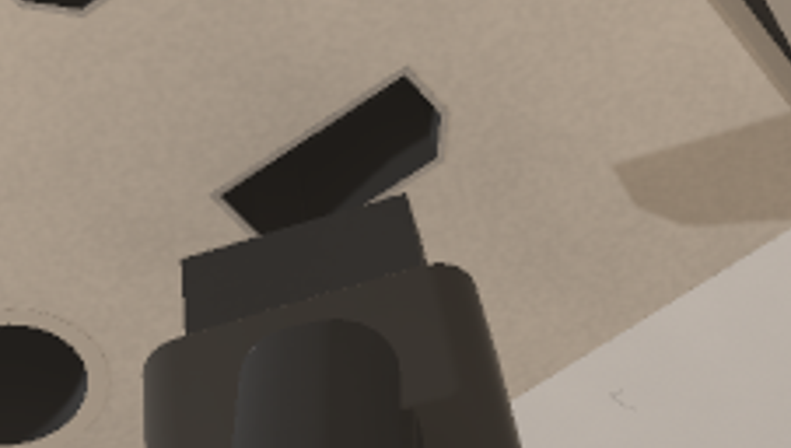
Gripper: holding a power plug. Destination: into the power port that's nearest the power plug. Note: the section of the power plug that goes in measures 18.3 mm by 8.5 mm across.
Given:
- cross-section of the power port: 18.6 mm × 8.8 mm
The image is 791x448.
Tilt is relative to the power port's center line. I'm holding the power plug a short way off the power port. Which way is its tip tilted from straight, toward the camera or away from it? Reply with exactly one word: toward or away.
away

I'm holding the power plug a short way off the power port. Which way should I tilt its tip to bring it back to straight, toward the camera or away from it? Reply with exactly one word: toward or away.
toward

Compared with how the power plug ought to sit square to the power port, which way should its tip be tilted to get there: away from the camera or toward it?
Toward it

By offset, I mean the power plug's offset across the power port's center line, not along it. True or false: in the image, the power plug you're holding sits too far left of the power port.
True

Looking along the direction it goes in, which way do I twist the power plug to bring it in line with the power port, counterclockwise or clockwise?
Twist it 20° counterclockwise.

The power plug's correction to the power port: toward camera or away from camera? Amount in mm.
Toward camera, 2.2 mm.

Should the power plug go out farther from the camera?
No

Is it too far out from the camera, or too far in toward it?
Too far out from the camera, 2.2 mm.
